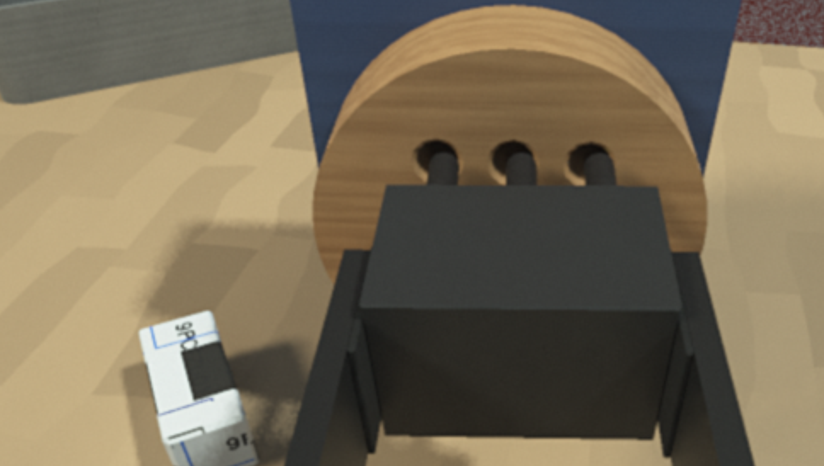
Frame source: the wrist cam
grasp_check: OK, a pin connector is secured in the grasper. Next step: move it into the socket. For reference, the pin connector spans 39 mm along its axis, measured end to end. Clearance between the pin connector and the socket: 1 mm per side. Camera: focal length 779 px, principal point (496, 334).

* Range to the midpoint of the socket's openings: 12.9 cm
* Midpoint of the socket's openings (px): (512, 196)
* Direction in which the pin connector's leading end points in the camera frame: [0.03, -0.71, 0.70]
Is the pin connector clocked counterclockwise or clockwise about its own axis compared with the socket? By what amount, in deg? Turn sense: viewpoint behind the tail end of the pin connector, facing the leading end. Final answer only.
1° counterclockwise
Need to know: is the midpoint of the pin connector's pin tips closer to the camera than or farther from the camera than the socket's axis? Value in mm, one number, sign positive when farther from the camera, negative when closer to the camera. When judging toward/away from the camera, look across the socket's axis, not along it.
-0.8
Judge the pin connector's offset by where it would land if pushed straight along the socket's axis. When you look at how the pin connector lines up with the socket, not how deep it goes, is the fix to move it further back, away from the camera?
Yes
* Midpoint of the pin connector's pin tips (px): (521, 198)
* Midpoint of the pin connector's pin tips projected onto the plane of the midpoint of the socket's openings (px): (521, 191)
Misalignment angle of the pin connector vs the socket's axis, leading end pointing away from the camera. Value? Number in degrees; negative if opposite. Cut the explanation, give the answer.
-3
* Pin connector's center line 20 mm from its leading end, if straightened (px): (520, 275)
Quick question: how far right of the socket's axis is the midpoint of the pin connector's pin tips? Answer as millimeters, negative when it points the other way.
1.4
